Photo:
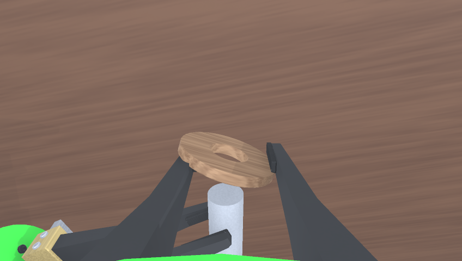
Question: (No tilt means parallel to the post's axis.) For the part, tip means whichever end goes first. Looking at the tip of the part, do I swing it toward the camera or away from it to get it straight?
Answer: Away

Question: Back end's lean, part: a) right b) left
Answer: a

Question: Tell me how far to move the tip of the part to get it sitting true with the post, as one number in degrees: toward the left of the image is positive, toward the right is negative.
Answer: -17.9°

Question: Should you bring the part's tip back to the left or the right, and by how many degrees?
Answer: The right, 17.9°
